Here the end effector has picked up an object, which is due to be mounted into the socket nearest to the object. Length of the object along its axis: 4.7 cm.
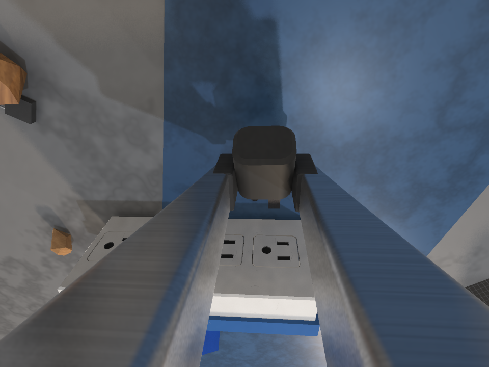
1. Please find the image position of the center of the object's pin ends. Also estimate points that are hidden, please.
[265, 198]
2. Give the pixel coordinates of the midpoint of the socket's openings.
[275, 250]
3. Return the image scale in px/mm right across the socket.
1.5
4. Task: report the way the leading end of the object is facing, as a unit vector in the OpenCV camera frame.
[0.07, 0.58, 0.81]
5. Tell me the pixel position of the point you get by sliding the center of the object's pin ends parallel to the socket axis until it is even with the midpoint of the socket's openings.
[264, 248]
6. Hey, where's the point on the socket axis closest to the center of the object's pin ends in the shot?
[277, 199]
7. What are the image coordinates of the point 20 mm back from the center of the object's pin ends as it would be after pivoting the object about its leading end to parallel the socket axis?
[265, 168]
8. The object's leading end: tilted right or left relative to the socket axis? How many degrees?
0°
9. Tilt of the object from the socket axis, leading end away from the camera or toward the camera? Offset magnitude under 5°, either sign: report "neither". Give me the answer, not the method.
away
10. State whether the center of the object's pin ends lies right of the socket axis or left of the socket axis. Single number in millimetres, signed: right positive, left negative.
-7
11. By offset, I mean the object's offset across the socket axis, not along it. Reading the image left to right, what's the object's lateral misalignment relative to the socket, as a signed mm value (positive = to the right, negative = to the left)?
-7 mm
